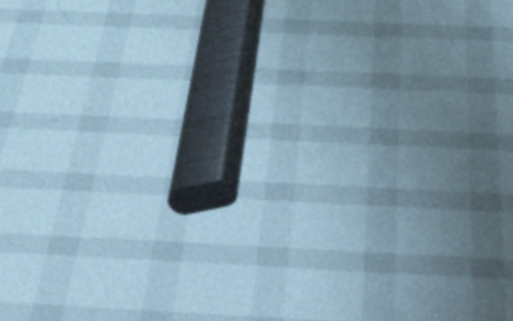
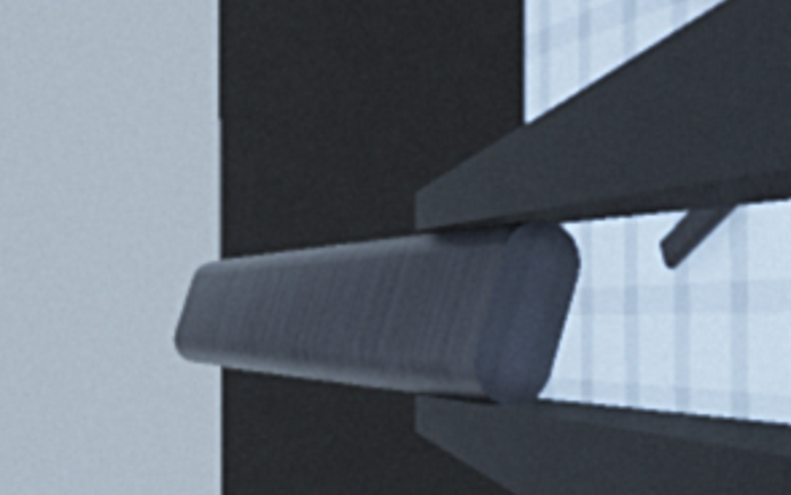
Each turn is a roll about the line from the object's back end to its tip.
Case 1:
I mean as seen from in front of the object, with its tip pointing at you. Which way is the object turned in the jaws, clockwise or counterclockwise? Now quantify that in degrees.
counterclockwise, 18°
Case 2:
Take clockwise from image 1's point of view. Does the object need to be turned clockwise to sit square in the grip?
yes
